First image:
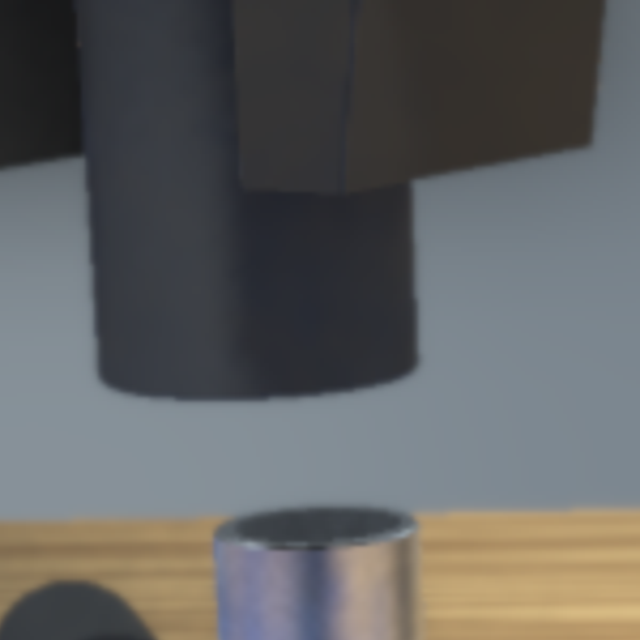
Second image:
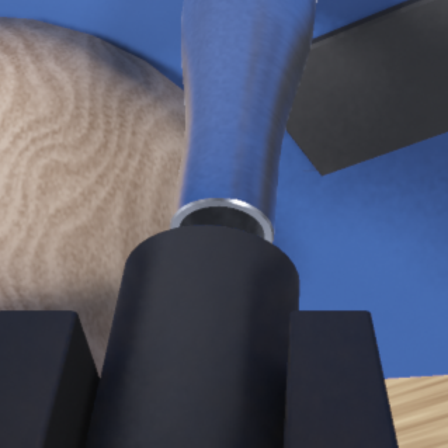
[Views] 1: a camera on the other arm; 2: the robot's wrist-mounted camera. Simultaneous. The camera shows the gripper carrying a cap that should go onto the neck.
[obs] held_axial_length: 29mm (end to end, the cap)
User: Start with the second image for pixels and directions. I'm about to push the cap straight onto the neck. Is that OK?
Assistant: Not yet. Shift the cap 0.0041 m farther from the camera. Then guide it straight on.
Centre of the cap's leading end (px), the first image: (258, 374)
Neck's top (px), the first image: (316, 524)
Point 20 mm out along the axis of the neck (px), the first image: (300, 176)
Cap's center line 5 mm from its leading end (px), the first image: (254, 285)
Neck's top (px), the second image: (221, 234)
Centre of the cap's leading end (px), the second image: (212, 279)
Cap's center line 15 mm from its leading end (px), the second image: (195, 413)
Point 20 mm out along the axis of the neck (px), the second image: (201, 393)
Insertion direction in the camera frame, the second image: [0.00, -0.68, 0.73]
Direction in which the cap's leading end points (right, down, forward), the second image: [0.00, -0.68, 0.73]
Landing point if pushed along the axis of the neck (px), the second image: (221, 210)
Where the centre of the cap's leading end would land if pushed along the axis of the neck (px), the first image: (266, 537)
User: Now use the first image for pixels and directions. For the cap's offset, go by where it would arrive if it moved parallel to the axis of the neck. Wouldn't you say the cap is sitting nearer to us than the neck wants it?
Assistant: Yes
